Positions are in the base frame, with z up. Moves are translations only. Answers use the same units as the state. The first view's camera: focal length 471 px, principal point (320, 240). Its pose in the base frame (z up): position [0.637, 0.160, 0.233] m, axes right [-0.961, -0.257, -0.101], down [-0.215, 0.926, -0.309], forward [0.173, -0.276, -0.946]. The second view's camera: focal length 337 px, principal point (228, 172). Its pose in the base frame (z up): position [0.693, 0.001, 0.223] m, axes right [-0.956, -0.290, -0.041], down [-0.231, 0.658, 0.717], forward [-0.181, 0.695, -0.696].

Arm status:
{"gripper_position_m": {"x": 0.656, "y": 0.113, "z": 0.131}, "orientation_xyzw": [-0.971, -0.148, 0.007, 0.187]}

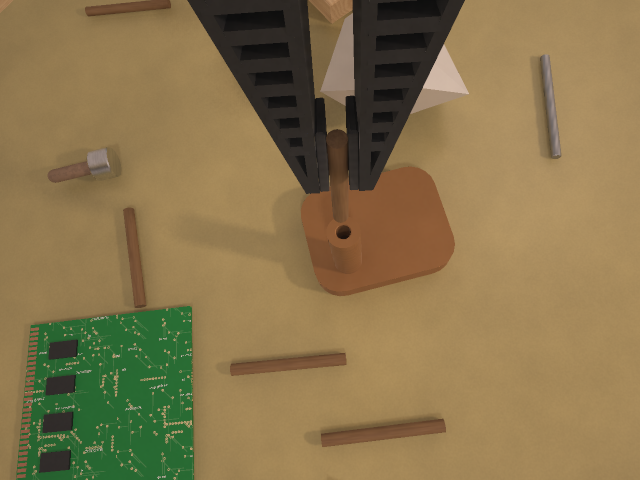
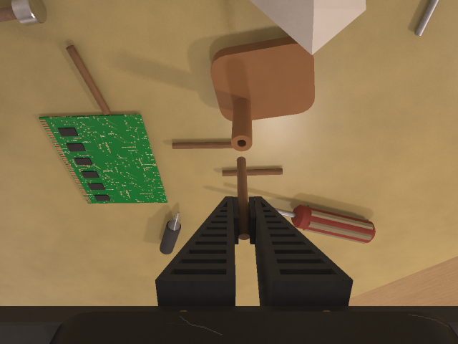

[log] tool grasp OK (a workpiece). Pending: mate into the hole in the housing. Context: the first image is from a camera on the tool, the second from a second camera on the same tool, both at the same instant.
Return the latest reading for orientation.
[-0.971, -0.148, 0.007, 0.187]
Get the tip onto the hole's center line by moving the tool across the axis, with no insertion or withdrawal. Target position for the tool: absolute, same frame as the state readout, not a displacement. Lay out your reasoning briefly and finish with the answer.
Now at {"x": 0.656, "y": 0.113, "z": 0.131}
Move by {"x": 0.000, "y": 0.001, "z": 0.000}
x: 0.656 + 0.000 = 0.656
y: 0.113 + 0.001 = 0.114
z: 0.131 + 0.000 = 0.131
Answer: {"x": 0.656, "y": 0.114, "z": 0.131}
